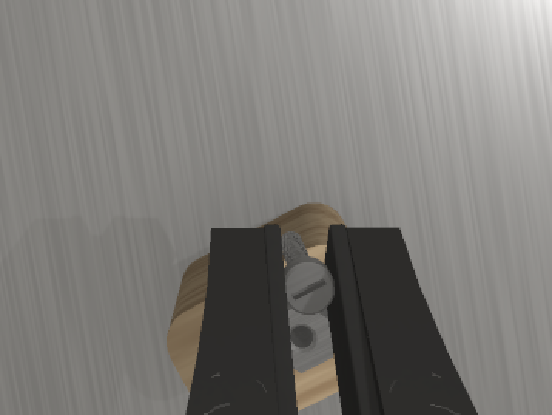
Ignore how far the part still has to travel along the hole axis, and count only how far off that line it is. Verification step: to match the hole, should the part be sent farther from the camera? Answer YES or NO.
YES
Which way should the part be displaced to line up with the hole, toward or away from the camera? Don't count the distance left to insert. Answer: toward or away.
away
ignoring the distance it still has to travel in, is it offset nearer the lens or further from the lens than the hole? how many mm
nearer the lens, 18 mm
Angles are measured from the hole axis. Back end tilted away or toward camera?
toward
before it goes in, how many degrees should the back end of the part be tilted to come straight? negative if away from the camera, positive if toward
-4°
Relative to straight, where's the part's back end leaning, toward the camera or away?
It's leaning toward the camera.
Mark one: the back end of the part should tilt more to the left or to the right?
left
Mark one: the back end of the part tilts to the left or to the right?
right
